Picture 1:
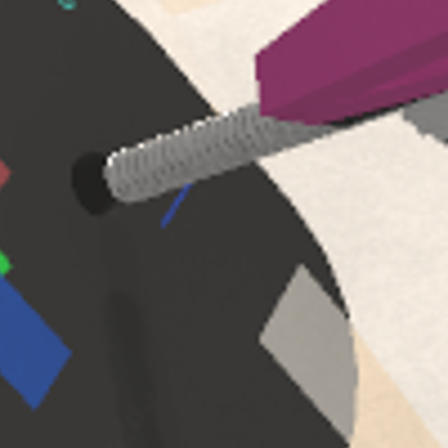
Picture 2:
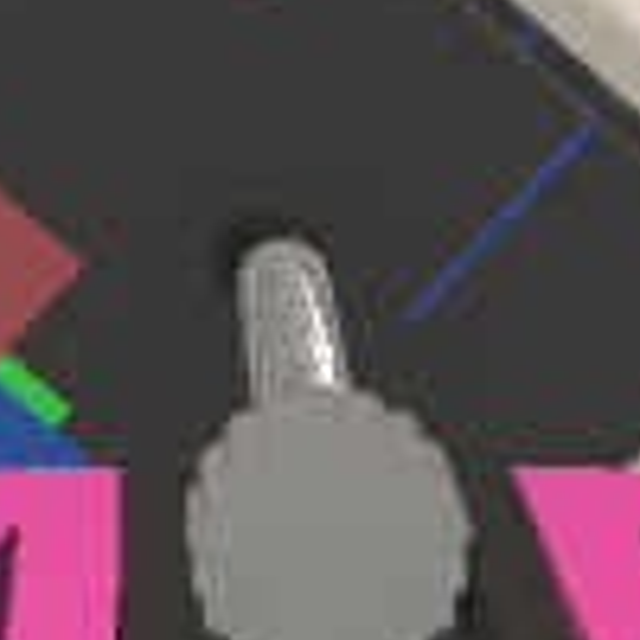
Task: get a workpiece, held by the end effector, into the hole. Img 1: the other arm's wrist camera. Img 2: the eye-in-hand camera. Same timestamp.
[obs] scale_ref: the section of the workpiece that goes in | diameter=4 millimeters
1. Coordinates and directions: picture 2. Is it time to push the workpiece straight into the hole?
Yes. It's lined up and straight, so push it straight in.
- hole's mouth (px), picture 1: [97, 184]
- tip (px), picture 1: [123, 178]
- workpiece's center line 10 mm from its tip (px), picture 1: [217, 144]
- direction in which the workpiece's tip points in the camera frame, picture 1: [-0.64, 0.27, 0.72]
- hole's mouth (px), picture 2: [268, 262]
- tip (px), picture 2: [282, 280]
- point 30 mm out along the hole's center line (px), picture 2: [305, 493]
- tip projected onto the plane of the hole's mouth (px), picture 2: [280, 265]
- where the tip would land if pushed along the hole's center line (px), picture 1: [102, 186]
